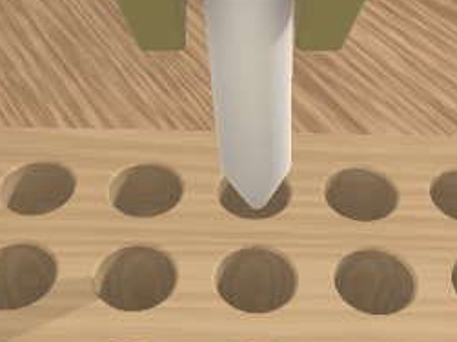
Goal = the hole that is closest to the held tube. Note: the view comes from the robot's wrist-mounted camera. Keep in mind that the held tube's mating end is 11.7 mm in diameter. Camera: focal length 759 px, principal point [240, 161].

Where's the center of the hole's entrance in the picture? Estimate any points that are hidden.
[255, 277]
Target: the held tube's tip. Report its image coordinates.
[257, 202]
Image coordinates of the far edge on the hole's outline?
[257, 245]
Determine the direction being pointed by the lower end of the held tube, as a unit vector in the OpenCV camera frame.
[0.05, 0.67, 0.74]
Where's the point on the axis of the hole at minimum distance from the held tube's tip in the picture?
[258, 233]
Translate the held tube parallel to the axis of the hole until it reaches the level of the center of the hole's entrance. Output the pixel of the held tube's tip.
[254, 246]
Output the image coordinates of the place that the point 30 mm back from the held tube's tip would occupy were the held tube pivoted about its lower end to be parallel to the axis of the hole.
[267, 62]
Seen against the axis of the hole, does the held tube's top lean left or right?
Left
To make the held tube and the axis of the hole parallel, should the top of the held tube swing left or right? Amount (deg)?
Right, 4°
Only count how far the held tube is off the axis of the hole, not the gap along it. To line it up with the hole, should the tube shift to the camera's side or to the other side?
the camera's side
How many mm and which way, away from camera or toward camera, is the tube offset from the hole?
6.9 mm away from the camera.
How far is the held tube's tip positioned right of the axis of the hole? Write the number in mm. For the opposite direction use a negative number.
-0.6
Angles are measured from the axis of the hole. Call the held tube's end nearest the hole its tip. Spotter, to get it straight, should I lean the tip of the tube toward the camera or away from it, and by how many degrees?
Toward the camera, 3°
